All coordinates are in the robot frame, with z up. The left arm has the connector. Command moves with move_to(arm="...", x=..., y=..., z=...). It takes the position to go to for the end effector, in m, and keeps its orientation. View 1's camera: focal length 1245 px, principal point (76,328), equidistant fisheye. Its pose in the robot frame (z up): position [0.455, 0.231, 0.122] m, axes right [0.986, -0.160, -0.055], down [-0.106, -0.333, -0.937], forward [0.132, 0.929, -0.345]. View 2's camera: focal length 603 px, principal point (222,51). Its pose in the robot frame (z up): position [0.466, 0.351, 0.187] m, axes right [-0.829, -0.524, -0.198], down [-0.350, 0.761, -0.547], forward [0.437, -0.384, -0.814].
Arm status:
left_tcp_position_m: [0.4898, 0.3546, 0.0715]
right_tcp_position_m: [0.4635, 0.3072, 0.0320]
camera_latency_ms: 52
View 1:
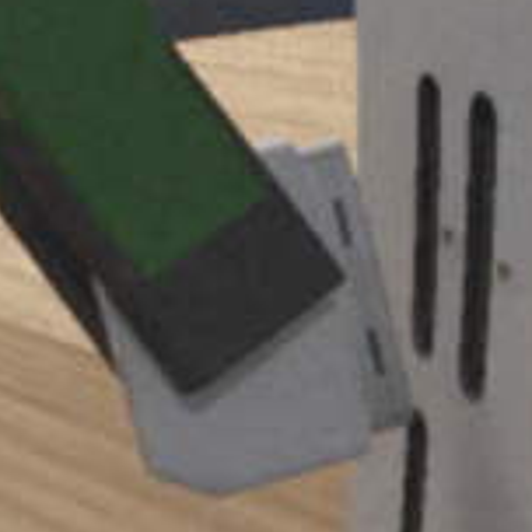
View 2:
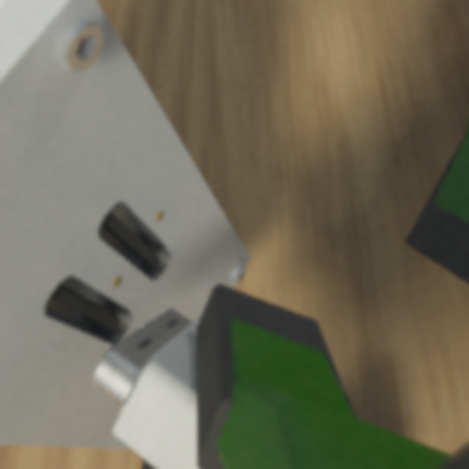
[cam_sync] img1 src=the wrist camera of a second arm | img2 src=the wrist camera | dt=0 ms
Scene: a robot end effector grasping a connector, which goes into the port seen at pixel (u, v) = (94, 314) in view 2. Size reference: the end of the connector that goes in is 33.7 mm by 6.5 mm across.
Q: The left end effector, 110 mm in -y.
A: move_to(arm="left", x=0.4898, y=0.2446, z=0.0715)
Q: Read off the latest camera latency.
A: 52 ms
